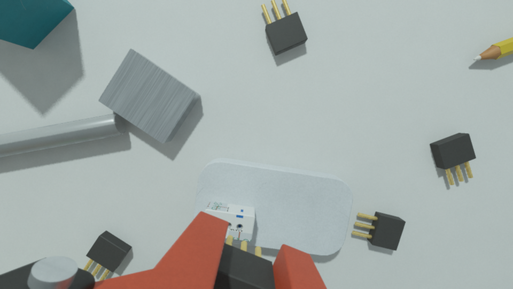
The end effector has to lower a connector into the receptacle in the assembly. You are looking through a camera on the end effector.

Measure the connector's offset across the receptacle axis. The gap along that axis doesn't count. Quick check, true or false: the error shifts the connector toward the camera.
True
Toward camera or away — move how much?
6.9 mm away from the camera.
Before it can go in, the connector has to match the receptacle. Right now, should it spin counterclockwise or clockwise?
counterclockwise
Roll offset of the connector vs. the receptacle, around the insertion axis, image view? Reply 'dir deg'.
cw 14
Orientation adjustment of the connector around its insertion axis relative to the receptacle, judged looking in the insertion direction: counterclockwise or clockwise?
counterclockwise
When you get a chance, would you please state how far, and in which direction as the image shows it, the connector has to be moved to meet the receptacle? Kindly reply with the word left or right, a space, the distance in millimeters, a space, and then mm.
left 7.0 mm
